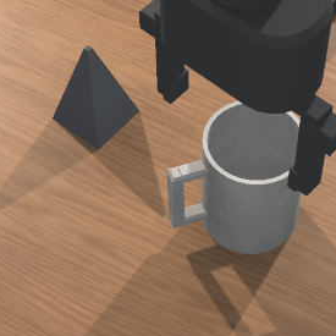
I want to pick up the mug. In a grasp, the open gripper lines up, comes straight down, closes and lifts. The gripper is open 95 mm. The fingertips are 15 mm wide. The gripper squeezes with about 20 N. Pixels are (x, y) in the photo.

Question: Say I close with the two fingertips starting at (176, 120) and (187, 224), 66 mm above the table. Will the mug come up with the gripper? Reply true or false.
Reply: true
